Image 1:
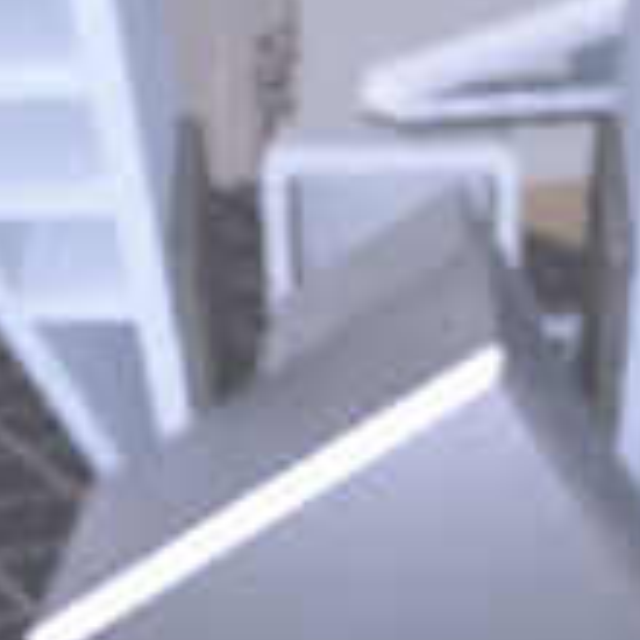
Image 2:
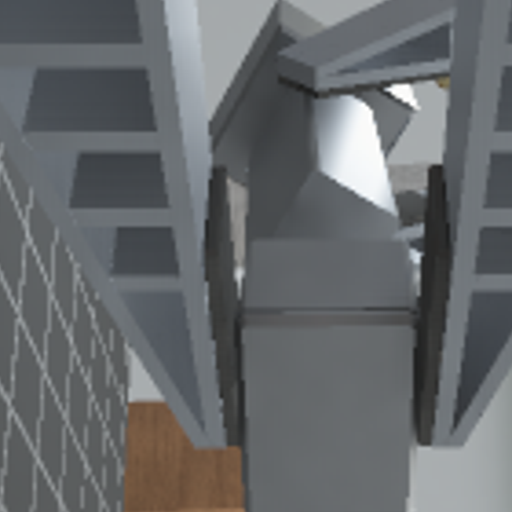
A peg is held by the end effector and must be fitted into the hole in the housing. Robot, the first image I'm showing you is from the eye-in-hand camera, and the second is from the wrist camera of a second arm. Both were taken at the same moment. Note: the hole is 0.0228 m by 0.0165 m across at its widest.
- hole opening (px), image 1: (393, 246)
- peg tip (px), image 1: (408, 308)
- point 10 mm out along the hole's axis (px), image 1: (392, 264)
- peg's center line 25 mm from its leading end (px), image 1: (409, 386)
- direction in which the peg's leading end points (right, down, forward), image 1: [-0.04, -0.43, 0.90]
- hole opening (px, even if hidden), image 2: (329, 336)
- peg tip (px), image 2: (320, 254)
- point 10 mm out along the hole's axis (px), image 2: (329, 305)
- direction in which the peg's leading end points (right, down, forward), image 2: [0.06, 0.54, -0.84]
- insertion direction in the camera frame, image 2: [0.01, 0.54, -0.84]
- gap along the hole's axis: 24.9 mm
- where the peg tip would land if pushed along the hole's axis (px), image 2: (319, 325)
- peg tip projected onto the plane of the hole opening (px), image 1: (408, 258)

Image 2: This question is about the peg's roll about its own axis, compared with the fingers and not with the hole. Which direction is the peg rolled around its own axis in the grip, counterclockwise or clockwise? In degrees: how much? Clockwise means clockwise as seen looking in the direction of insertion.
32° counterclockwise

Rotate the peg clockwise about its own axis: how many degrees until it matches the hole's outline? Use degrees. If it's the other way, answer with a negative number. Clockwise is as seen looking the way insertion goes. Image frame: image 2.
+32

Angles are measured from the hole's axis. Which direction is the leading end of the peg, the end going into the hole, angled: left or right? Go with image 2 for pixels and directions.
right

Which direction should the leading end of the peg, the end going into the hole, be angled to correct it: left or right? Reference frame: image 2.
left

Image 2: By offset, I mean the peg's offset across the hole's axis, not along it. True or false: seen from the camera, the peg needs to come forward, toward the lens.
False

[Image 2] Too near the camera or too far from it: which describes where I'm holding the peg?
Too near the camera.

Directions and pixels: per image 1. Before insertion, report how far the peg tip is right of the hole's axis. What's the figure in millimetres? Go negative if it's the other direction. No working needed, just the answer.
+1.7

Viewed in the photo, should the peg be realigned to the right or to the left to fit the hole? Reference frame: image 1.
Left
